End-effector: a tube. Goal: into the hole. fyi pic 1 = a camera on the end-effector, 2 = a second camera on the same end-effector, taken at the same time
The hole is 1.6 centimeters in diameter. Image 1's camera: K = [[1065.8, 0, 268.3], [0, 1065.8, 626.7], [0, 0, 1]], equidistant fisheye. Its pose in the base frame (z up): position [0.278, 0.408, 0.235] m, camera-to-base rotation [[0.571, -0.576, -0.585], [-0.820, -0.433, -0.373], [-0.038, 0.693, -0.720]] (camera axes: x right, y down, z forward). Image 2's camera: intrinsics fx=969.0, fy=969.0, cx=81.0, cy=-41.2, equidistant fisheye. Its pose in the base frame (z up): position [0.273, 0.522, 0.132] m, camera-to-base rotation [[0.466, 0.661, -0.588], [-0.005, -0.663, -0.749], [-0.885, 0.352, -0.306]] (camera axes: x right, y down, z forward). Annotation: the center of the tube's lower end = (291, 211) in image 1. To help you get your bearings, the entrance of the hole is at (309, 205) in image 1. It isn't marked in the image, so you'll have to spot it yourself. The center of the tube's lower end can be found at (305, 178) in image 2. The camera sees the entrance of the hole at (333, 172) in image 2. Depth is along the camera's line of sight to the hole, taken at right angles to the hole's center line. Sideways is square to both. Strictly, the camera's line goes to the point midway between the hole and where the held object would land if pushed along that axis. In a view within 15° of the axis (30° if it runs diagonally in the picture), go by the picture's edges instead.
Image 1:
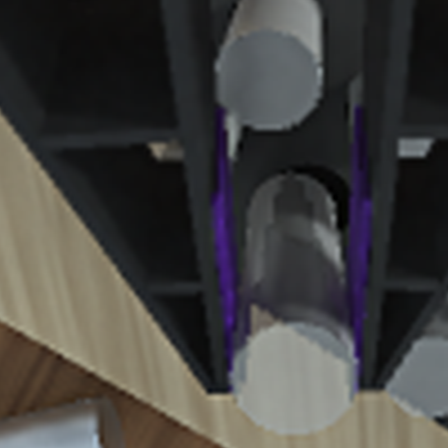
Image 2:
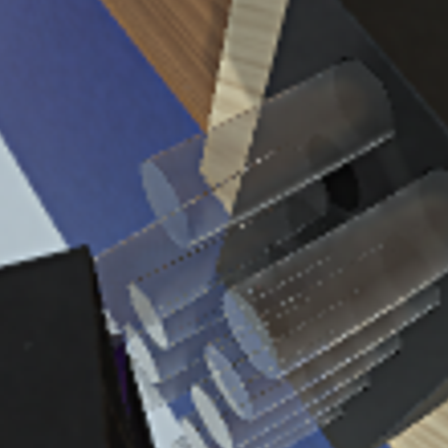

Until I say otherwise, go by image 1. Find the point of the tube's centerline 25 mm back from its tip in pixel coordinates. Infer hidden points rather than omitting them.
(292, 257)

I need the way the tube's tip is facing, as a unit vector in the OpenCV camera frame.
[0.01, -0.63, 0.78]

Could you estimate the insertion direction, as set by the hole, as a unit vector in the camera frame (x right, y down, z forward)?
[0.04, -0.69, 0.72]

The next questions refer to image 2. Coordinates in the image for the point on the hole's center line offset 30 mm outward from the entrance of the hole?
(195, 247)

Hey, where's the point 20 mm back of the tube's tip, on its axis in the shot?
(217, 234)

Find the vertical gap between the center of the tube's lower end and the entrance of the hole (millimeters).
7

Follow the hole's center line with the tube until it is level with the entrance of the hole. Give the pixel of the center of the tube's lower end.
(335, 161)

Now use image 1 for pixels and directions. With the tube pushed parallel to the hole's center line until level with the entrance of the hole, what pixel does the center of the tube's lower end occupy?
(292, 198)

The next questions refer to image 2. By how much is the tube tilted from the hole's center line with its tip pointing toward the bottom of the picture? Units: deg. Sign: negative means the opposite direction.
-4

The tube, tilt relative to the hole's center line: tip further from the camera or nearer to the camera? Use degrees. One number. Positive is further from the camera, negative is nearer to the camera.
3

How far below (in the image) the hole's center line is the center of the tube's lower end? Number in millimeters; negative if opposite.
-2

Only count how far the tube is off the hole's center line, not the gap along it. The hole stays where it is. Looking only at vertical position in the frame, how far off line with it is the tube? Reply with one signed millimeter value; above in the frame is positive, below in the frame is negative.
+2 mm

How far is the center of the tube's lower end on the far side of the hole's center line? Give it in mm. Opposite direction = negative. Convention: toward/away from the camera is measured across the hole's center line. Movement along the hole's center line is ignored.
-3

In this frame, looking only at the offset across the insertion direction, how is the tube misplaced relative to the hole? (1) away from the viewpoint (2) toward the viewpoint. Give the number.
2
